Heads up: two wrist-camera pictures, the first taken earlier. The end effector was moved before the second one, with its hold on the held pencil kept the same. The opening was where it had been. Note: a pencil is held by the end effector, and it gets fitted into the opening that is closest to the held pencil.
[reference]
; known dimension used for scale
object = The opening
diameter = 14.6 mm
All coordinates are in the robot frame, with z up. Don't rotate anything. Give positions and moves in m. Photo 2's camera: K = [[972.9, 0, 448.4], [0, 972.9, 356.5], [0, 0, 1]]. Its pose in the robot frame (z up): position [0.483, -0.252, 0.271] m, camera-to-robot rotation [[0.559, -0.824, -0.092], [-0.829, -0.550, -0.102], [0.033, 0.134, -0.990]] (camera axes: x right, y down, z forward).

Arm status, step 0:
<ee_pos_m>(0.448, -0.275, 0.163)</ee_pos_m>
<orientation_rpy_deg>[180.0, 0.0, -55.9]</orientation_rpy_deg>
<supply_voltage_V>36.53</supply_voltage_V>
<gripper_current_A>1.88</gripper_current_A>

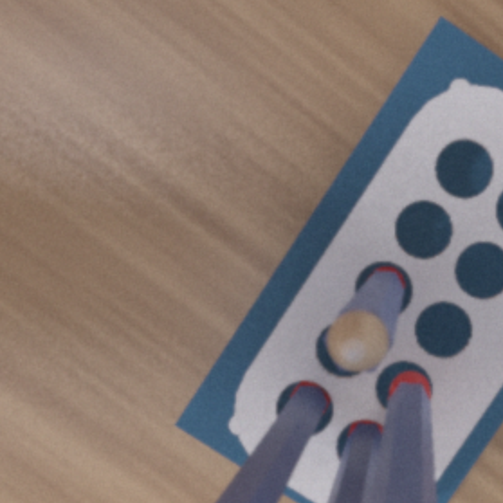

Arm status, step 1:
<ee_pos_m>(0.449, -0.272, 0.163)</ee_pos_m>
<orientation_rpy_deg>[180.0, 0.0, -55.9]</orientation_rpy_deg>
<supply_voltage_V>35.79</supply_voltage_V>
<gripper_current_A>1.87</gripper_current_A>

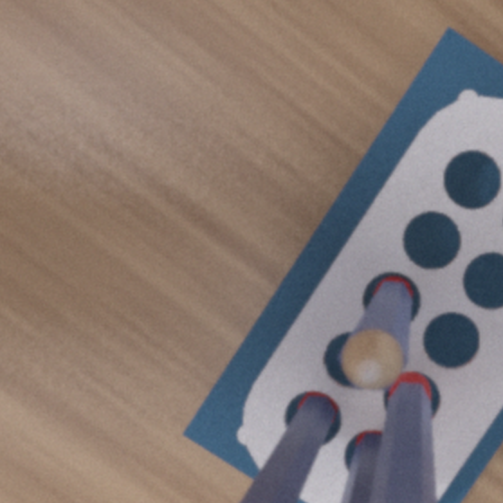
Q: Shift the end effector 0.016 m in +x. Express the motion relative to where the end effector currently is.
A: (0.016, 0.000, 0.000)
